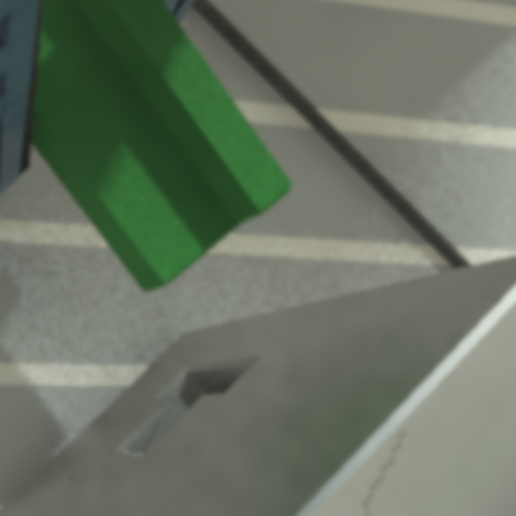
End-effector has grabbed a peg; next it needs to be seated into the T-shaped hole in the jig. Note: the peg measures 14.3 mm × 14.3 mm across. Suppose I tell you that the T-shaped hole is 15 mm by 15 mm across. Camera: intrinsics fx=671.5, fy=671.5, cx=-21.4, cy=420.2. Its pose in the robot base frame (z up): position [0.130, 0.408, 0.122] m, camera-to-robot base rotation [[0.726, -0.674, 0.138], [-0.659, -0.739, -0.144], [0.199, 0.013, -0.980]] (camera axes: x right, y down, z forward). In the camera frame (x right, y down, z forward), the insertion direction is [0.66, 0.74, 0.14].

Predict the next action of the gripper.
Swing the peg's rear end 2° towards the camera, pivoting on its tip. Roll it 4° counterclockwise, as seen from its rear end. Shift the peg 13.1 mm left and 2.3 mm away from the camera. Then slide it straight in.

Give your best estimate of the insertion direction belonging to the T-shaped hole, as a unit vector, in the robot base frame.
[0.00, -1.00, 0.00]

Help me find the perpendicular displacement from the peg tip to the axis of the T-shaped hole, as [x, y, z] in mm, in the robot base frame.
[-10.7, 0.0, -7.9]

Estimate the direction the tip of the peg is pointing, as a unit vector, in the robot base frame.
[-0.05, -1.00, 0.02]
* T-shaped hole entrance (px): (174, 406)
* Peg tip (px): (206, 249)
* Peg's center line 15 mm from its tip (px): (121, 133)
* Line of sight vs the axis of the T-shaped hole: 72°
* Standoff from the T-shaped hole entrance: 12.7 mm
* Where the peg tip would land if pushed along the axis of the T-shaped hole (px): (277, 339)
